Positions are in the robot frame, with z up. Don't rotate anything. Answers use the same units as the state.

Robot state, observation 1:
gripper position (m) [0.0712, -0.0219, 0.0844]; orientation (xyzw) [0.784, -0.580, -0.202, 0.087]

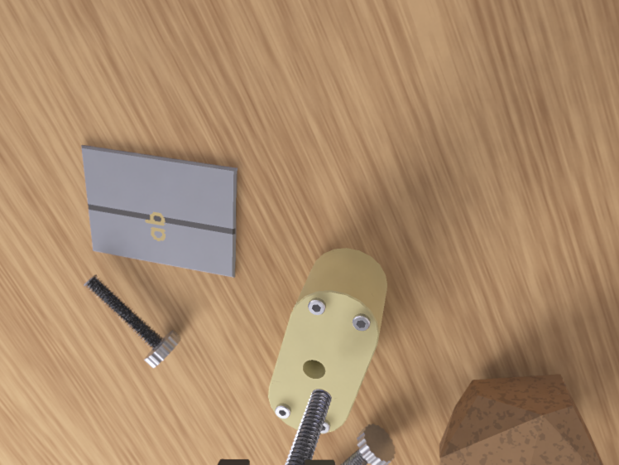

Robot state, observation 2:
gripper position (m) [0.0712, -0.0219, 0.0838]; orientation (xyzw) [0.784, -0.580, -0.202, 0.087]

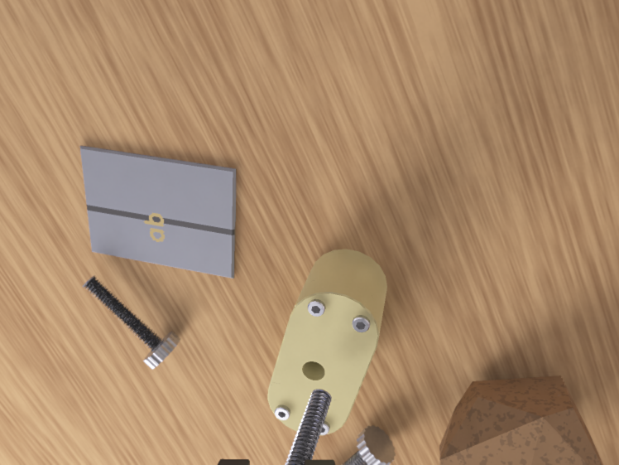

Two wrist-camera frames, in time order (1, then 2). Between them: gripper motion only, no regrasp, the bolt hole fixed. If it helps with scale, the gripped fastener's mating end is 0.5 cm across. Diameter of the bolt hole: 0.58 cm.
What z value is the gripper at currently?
0.0838 m
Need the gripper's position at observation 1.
[0.0712, -0.0219, 0.0844]
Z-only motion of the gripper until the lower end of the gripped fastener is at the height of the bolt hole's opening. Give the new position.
[0.0712, -0.0219, 0.0770]
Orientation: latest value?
[0.784, -0.580, -0.202, 0.087]
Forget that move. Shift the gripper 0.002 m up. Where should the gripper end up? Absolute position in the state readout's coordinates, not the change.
[0.0712, -0.0219, 0.0858]
